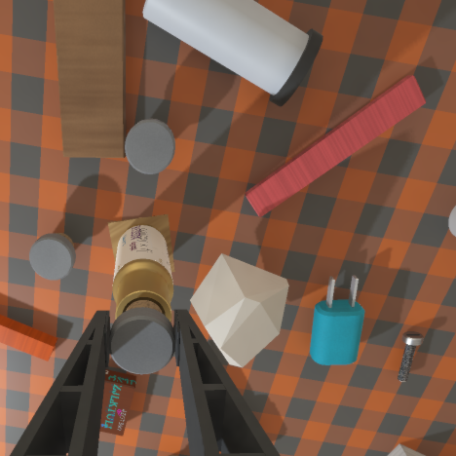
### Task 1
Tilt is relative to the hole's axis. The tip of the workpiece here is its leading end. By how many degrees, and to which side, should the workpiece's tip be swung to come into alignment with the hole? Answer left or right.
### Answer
2 degrees, left
